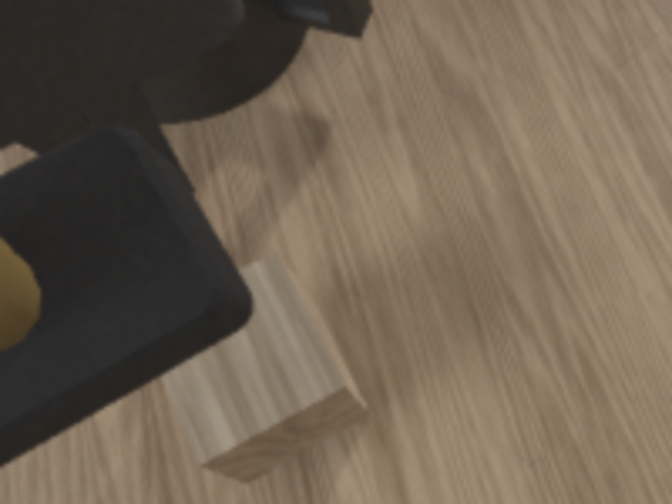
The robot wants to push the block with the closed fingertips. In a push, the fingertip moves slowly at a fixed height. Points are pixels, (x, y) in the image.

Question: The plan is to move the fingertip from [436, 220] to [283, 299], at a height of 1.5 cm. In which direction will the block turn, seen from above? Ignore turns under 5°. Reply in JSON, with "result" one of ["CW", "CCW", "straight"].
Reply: {"result": "CCW"}
